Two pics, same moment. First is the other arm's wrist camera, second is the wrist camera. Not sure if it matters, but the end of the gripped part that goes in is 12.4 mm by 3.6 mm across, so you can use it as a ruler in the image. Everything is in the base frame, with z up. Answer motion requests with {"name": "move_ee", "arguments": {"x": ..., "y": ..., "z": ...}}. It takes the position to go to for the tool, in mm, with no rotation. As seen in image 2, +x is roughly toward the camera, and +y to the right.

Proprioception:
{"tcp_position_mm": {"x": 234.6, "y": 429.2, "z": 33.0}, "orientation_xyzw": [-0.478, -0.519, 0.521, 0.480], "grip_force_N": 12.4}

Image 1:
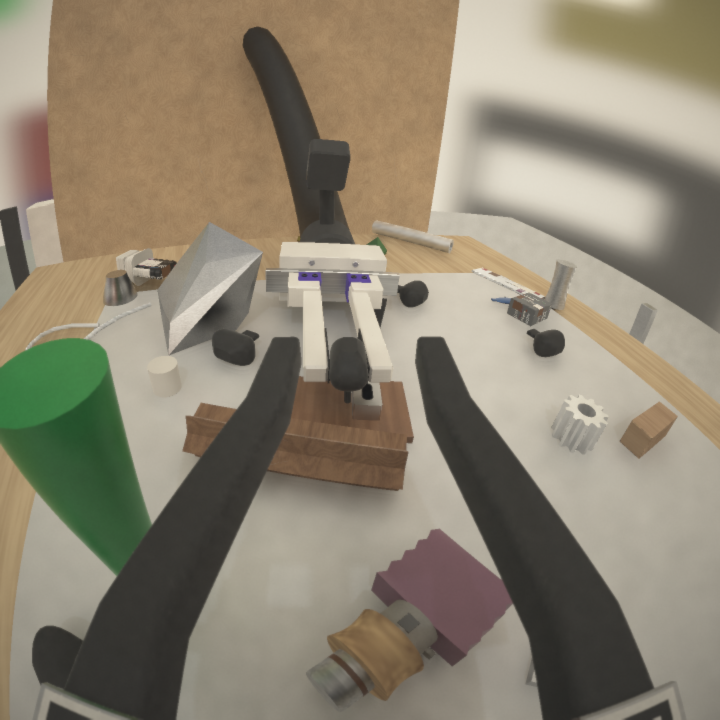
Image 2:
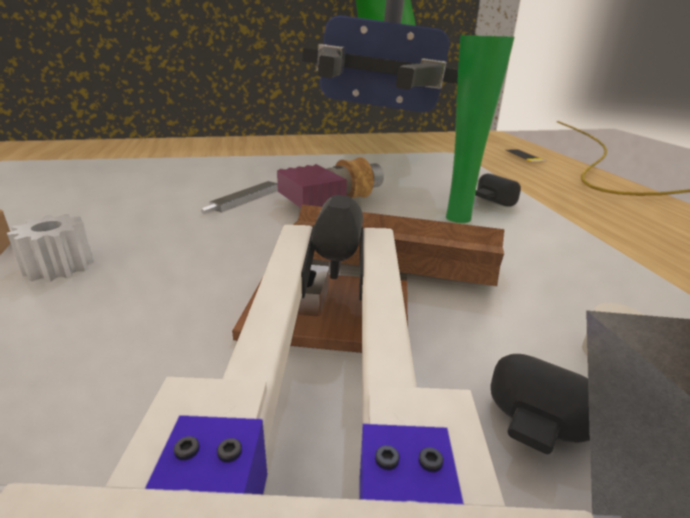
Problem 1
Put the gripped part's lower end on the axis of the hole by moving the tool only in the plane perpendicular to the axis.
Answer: {"name": "move_ee", "arguments": {"x": 240.6, "y": 418.0, "z": 33.0}}
